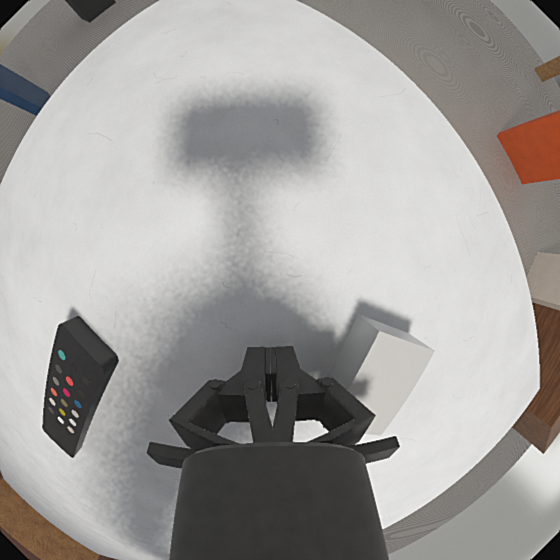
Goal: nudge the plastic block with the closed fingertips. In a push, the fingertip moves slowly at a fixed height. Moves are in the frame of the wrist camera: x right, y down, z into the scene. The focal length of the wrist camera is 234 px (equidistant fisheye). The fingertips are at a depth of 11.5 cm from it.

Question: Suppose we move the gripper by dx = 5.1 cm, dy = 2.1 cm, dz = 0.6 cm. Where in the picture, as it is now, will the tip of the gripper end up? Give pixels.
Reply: [359, 388]

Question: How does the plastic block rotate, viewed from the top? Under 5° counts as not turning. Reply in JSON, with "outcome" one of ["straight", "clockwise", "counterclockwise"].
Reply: {"outcome": "counterclockwise"}

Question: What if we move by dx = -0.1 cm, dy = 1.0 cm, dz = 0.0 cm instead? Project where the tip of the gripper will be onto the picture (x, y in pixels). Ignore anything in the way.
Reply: [269, 380]
